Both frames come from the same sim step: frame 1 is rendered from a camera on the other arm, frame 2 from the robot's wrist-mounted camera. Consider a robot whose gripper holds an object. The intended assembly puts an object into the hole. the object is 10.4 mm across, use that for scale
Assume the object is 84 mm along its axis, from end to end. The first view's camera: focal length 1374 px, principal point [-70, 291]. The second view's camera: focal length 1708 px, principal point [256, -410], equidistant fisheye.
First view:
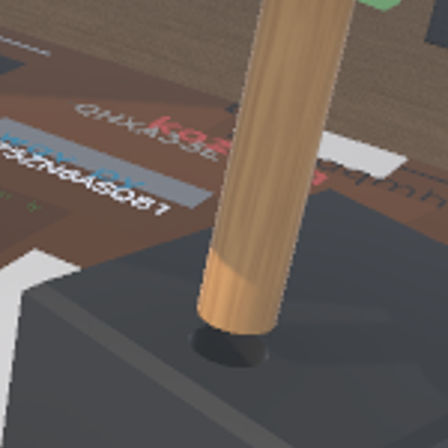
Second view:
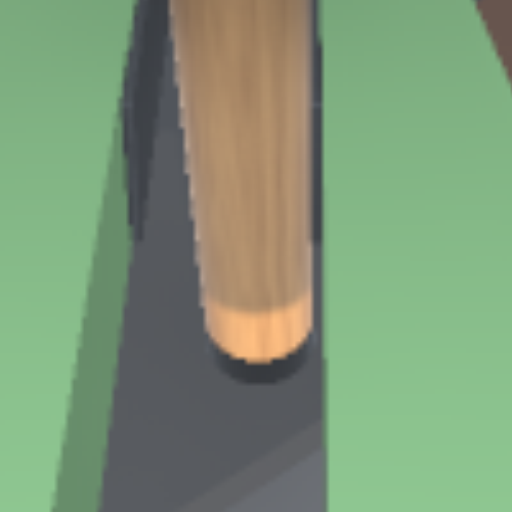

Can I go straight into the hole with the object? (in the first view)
Yes. It's lined up and straight, so push it straight in.
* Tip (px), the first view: [236, 314]
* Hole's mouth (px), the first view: [229, 345]
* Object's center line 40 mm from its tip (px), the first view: [303, 22]
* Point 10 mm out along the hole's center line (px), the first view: [243, 280]
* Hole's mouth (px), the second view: [260, 337]
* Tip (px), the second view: [259, 313]
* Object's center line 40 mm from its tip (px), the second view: [243, 71]
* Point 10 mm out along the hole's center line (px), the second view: [257, 289]
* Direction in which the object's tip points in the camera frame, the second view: [0.03, 0.80, 0.61]
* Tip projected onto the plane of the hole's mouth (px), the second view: [260, 337]
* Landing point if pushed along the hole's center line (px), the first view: [229, 345]
